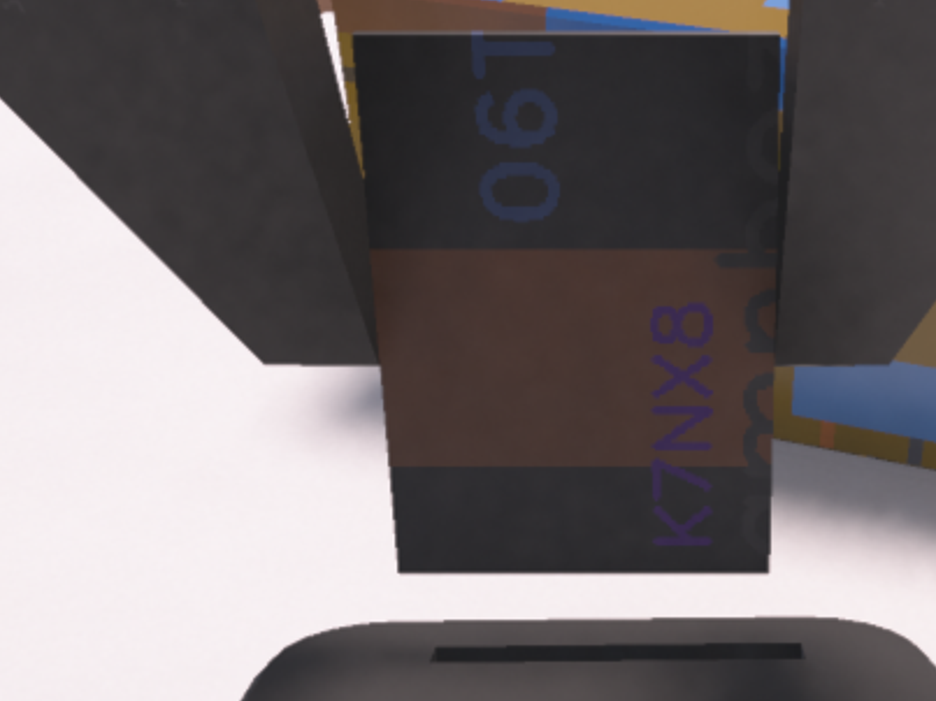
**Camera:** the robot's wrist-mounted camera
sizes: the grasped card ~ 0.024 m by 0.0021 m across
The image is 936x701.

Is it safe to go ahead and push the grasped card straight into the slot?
No. Shift the grasped card 2.1 mm to the right and 0.5 mm away from the viewer. Then slide it straight in.
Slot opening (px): (618, 652)
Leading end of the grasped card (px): (585, 570)
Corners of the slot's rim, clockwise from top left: (435, 646), (801, 642), (805, 658), (429, 663)
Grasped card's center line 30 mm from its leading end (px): (568, 69)

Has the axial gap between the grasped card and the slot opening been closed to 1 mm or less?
No
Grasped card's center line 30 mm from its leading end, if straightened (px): (568, 69)
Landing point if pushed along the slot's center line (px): (587, 656)
